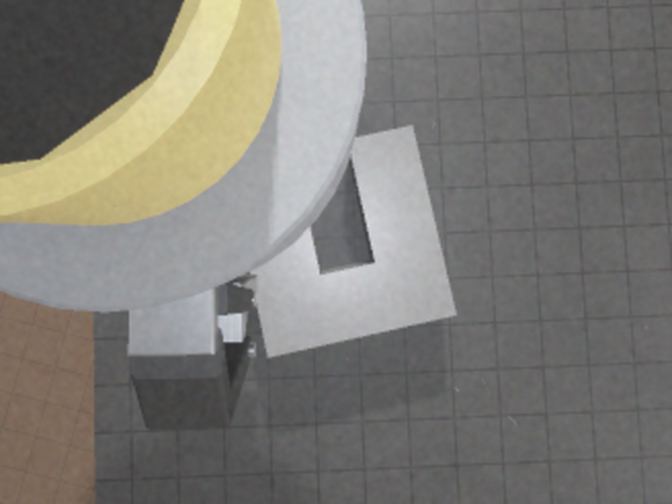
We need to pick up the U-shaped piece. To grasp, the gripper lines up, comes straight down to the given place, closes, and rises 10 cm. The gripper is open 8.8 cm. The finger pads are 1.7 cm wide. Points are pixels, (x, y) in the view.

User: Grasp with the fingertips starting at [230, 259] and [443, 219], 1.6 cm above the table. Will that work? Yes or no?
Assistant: Yes
